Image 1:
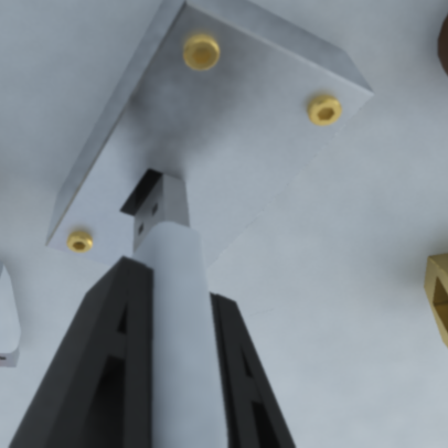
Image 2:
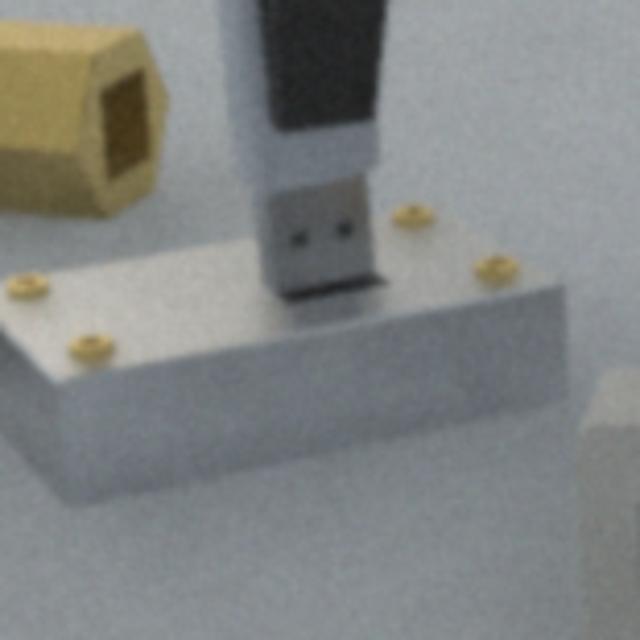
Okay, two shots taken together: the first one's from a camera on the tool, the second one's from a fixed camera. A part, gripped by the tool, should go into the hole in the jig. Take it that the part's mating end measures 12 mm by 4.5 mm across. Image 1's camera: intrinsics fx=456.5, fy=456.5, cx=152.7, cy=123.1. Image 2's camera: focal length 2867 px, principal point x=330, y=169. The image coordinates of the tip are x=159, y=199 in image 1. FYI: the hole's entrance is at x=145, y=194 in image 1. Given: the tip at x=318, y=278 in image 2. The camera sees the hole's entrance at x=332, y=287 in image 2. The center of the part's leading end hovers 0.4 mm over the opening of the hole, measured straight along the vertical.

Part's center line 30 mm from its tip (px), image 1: x=164, y=370
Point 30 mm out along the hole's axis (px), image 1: x=139, y=368
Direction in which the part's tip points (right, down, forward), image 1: [-0.01, -0.57, 0.82]
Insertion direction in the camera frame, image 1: [0.01, -0.60, 0.80]
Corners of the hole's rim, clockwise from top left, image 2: x=271, y=291, x=375, y=271, x=393, y=284, x=288, y=304
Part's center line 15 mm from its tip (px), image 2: x=306, y=147
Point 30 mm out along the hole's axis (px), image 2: x=316, y=17
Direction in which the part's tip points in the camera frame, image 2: [0.09, 0.95, 0.30]
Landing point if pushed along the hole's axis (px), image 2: x=319, y=281
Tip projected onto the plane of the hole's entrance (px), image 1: x=159, y=197

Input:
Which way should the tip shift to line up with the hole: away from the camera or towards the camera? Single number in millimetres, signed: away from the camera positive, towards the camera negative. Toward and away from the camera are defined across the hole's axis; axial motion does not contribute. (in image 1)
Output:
-0.7

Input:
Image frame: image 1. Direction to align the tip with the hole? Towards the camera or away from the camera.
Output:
Towards

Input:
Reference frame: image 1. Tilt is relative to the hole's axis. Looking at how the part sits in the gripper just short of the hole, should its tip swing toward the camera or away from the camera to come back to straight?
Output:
Its tip should swing 2° toward the camera.

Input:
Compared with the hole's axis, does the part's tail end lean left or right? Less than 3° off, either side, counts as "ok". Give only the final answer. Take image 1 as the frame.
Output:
ok

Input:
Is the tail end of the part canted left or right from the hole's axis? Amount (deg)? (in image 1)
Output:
Right, 1°

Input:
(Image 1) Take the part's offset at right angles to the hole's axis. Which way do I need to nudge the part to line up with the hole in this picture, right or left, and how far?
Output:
Left, 2.5 mm

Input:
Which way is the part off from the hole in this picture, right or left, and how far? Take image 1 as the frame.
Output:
Right, 2.5 mm

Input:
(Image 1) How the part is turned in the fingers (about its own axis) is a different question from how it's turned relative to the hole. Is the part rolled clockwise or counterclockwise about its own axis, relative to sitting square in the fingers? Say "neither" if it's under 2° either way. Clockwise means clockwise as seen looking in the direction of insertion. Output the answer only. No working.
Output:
Counterclockwise
